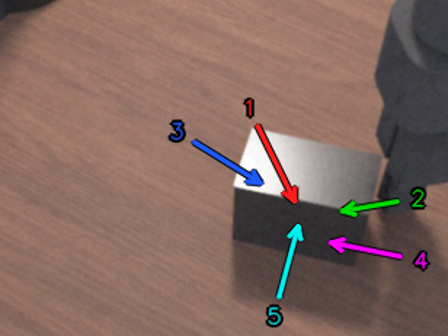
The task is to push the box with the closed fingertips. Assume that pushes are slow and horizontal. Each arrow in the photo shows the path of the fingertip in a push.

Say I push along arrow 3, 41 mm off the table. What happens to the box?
It slides, and turns counterclockwise by about 15° (seen from above).

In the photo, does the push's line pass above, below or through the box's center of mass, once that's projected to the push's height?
Below it

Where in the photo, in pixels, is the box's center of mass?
[304, 199]

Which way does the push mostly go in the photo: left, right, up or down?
right

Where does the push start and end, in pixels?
From [194, 142] to [260, 182]
